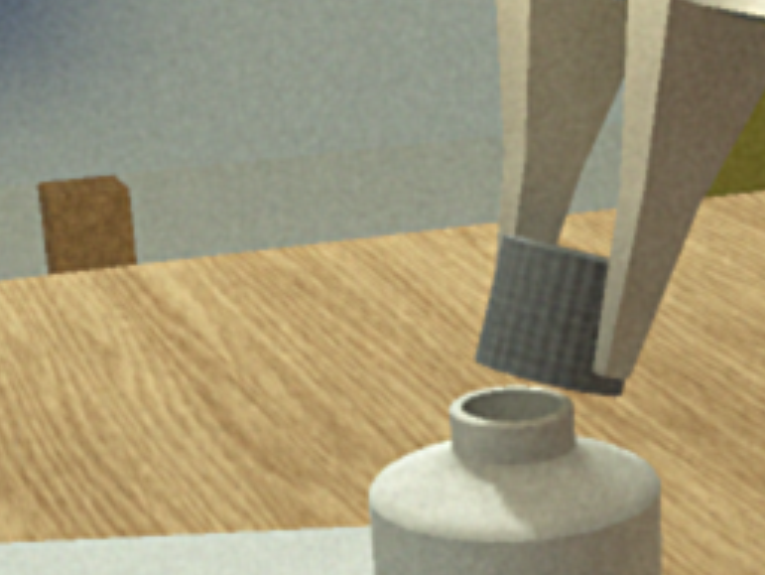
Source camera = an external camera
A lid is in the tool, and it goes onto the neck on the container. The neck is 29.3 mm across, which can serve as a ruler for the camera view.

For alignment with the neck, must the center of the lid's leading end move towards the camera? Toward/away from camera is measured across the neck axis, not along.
No

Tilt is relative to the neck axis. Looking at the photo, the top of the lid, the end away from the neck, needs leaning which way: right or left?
left

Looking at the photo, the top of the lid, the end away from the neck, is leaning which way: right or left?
right

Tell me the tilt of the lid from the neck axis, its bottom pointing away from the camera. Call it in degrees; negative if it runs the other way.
-11.9

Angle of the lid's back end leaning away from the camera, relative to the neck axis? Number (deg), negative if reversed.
11.9
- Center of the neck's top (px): (511, 404)
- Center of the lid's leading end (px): (548, 377)
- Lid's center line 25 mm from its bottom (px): (573, 272)
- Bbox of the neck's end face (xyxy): [452, 386, 571, 424]
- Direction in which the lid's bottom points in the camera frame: [-0.24, 0.96, 0.15]
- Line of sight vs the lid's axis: 84.5°
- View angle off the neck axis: 71.6°
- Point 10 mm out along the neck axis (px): (510, 364)
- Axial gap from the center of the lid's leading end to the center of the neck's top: 8.5 mm
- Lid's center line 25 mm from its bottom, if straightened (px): (544, 272)
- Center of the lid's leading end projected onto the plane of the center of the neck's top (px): (549, 412)
